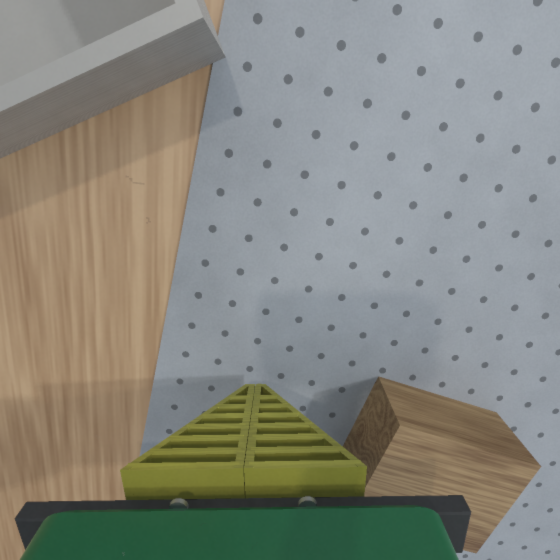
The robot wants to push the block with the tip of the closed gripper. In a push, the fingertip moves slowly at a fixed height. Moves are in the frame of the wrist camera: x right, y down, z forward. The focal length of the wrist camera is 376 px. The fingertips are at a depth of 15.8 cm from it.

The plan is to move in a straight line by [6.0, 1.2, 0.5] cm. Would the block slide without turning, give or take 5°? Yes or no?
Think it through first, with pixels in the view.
The push goes from [255, 399] to [394, 422].
In the view, it goes mostly right.
The center of mass is at [426, 463]. Projected to the push's height, it's at [422, 454].
The push's line passes above the center of mass.
Pushing right, above the center of mass, turns it clockwise.
Answer: No
